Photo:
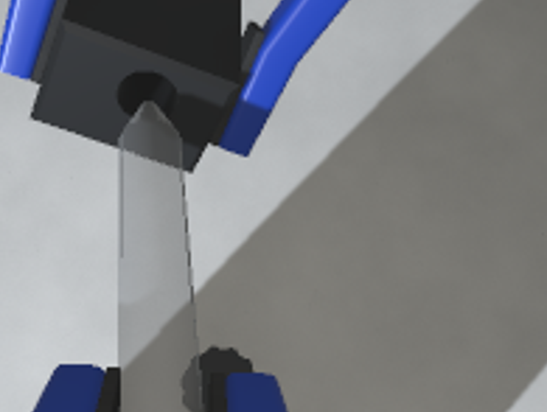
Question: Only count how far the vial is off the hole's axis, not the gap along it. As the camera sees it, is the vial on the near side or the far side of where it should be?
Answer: the far side

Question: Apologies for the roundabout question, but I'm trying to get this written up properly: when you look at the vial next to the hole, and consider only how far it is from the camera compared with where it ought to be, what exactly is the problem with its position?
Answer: It's too far from the camera

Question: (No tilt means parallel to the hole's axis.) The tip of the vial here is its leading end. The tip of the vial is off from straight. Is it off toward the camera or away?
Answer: toward

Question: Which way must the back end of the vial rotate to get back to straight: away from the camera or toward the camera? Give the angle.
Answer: Toward the camera, 3°

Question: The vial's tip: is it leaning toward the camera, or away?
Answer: toward

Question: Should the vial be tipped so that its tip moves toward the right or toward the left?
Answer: Its tip should move toward the right.

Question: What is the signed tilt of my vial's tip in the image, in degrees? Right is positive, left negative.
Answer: -7°
